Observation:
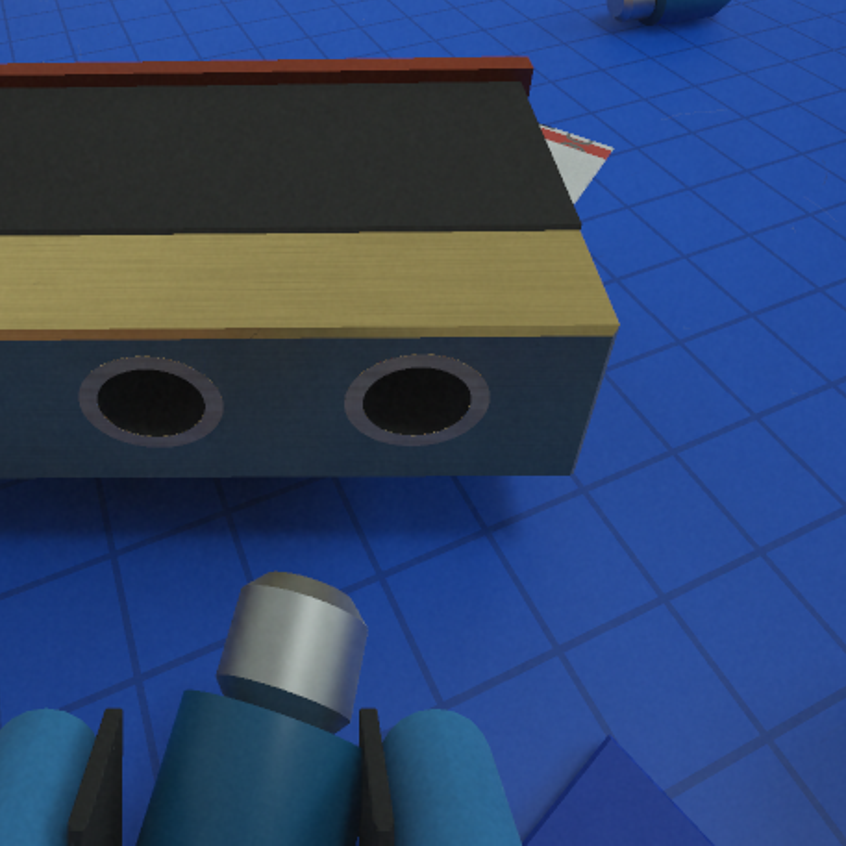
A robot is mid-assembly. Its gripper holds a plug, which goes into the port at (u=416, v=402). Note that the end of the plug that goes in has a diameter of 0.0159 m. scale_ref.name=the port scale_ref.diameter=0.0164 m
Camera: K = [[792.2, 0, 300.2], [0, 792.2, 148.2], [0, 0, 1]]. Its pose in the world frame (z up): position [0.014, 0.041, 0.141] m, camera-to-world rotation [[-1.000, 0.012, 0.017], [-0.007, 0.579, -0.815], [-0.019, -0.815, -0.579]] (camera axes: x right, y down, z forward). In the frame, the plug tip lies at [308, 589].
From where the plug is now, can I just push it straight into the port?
No. Tilt the plug's back end 16° right and 11° closer to the camera, pivoting on its tip. Move the plug 16 mm right and 2 mm farther from the camera. Then push it straight in.
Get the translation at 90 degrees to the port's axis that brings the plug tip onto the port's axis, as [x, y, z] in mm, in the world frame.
[-16.4, 0.0, -0.9]
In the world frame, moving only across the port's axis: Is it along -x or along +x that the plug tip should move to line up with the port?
-x
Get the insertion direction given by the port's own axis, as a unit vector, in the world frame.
[0.00, -1.00, 0.00]
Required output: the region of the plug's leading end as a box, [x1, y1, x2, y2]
[265, 571, 352, 606]
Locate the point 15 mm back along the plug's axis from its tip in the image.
[273, 735]
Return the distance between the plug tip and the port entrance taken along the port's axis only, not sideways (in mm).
28
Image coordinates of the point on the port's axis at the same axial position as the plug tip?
[442, 592]
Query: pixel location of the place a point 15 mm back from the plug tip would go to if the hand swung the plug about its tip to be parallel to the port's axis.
[308, 733]
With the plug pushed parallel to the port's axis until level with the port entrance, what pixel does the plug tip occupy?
[308, 399]
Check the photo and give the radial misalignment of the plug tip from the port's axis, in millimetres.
16
